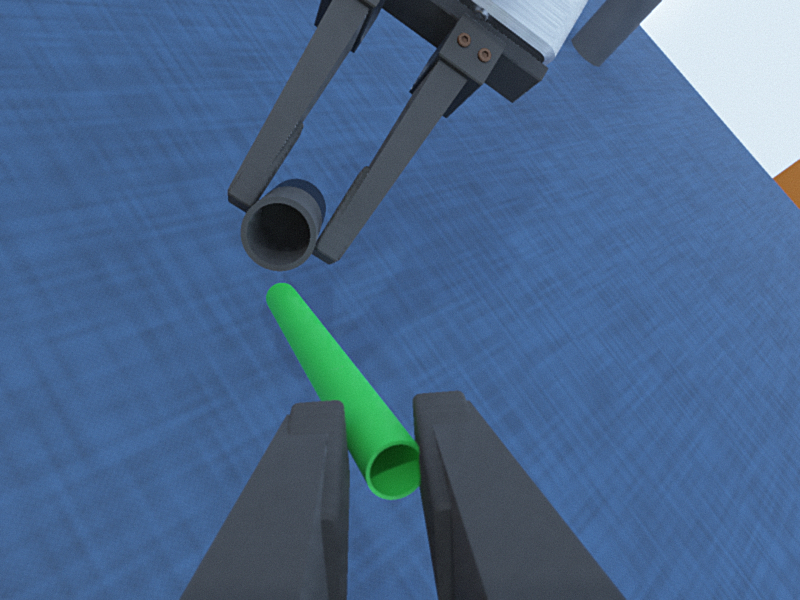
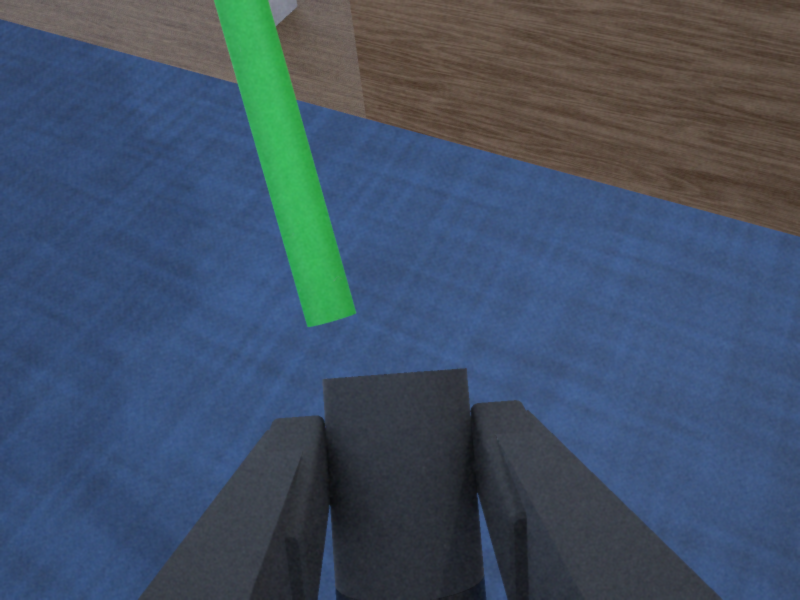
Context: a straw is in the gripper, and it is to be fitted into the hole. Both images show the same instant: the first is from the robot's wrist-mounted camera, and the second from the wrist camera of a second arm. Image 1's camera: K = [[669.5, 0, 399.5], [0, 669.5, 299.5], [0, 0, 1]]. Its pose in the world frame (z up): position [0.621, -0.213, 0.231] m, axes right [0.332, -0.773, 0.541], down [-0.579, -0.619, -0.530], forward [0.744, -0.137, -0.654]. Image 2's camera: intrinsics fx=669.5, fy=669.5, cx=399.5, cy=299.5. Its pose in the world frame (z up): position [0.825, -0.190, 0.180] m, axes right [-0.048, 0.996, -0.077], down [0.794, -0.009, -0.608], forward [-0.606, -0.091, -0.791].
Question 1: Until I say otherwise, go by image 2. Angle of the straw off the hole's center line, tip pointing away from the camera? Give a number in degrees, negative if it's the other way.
+9

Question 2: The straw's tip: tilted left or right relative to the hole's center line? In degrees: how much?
right, 12°

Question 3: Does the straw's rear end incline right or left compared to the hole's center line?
left

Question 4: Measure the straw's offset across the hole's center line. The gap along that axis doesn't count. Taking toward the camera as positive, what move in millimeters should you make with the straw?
14.0 mm
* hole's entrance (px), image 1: (278, 234)
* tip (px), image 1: (281, 297)
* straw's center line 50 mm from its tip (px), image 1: (314, 347)
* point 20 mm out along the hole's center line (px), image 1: (270, 246)
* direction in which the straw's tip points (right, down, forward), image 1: [-0.31, -0.22, 0.92]
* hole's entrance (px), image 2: (394, 373)
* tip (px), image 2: (331, 319)
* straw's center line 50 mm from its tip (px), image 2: (254, 45)
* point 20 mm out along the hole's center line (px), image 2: (385, 249)
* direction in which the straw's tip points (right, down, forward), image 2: [0.27, 0.96, 0.06]
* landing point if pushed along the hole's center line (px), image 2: (335, 377)
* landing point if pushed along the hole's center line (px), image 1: (285, 289)
